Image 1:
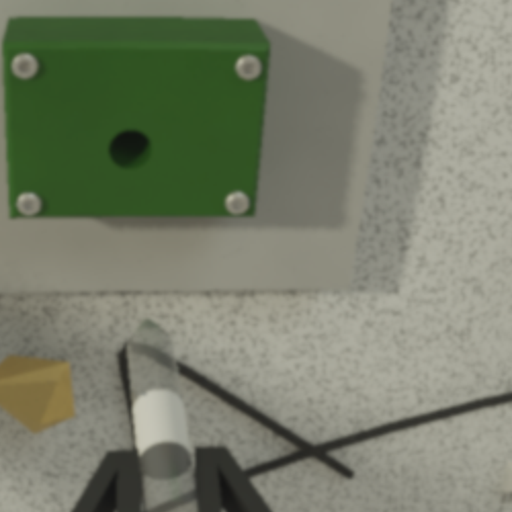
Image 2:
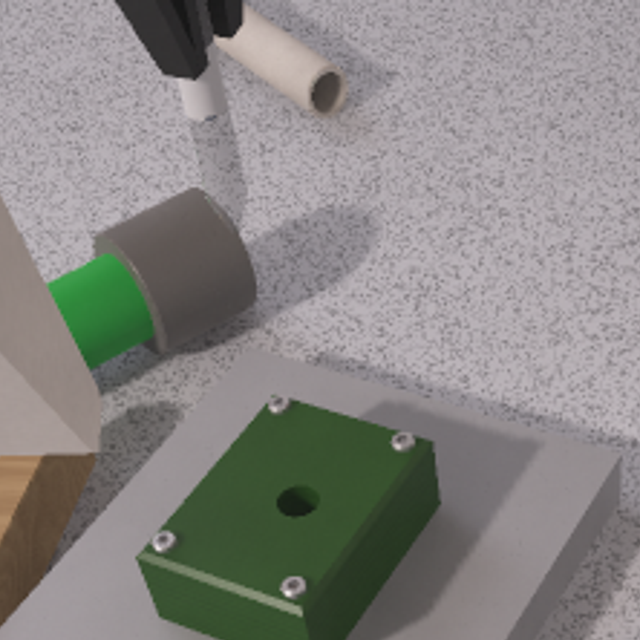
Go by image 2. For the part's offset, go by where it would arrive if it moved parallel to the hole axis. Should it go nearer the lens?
No
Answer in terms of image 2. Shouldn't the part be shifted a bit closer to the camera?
No
